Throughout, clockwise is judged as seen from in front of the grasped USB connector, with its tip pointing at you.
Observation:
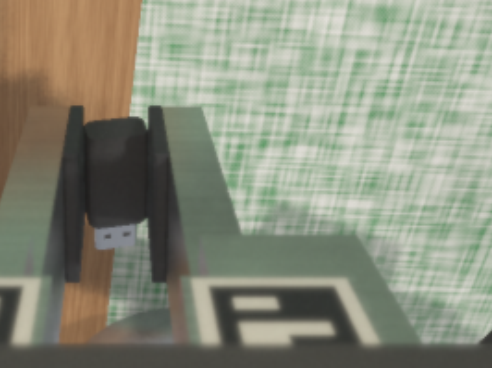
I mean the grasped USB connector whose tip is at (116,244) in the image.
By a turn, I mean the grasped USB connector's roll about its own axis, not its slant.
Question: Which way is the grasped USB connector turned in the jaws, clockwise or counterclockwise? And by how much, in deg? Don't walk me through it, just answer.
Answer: 11.2° clockwise
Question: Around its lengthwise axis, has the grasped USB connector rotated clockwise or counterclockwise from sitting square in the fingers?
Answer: clockwise
